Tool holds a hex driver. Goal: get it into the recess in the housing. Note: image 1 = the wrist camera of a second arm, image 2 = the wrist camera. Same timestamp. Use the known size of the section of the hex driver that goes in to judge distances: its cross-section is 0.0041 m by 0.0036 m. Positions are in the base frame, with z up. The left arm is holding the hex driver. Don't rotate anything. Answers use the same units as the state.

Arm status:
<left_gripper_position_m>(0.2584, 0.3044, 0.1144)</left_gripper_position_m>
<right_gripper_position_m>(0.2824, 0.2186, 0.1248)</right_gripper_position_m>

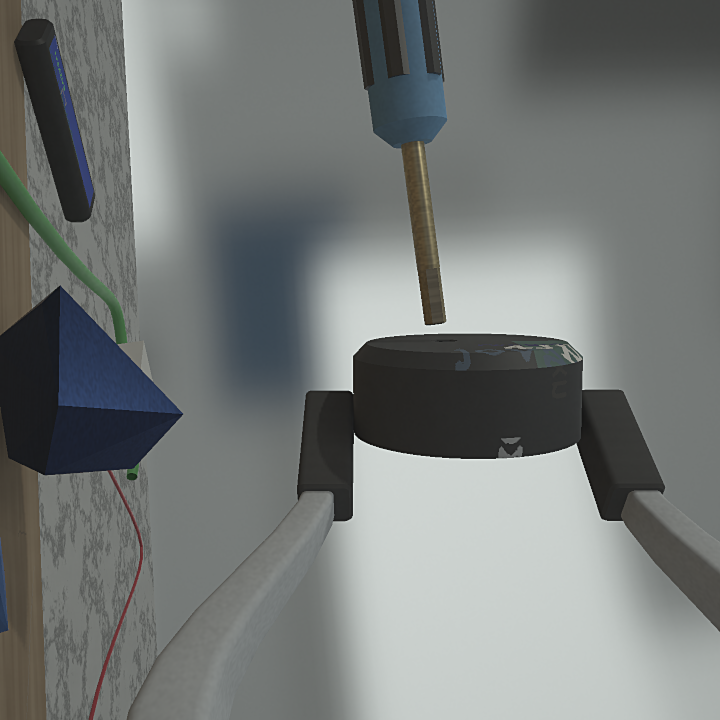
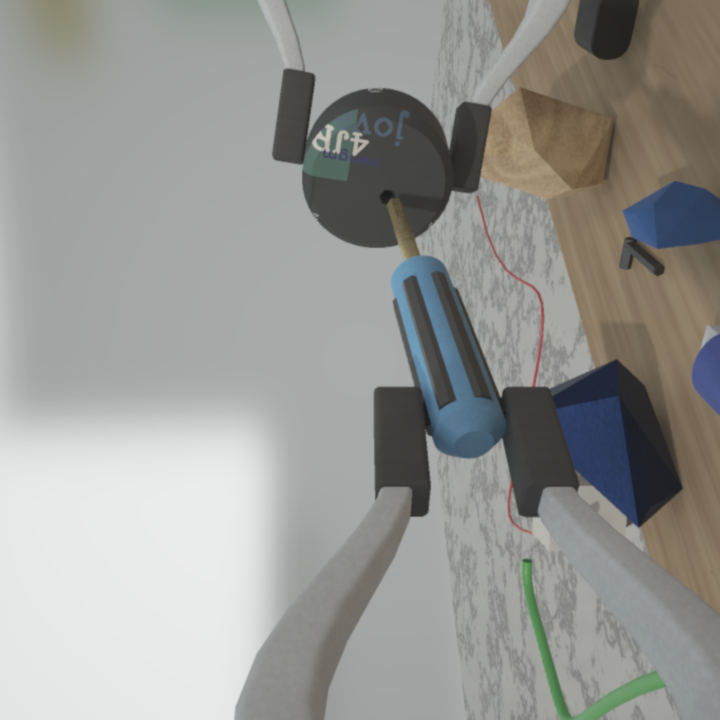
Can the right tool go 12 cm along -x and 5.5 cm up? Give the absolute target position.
(0.1624, 0.2186, 0.1798)
